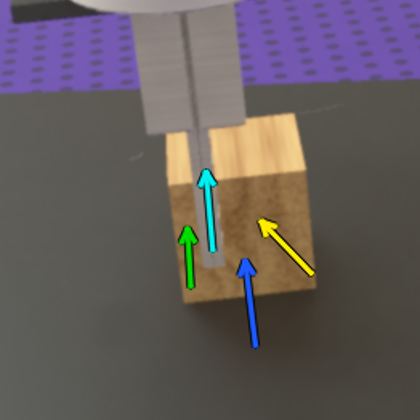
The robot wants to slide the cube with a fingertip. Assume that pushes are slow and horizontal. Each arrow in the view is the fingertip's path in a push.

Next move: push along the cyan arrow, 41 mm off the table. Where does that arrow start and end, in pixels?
From (212, 250) to (206, 171)

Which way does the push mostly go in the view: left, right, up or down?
up

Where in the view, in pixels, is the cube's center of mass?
(239, 206)

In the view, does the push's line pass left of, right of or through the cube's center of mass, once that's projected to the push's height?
Left of it

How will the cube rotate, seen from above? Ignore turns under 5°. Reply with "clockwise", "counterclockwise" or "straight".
clockwise
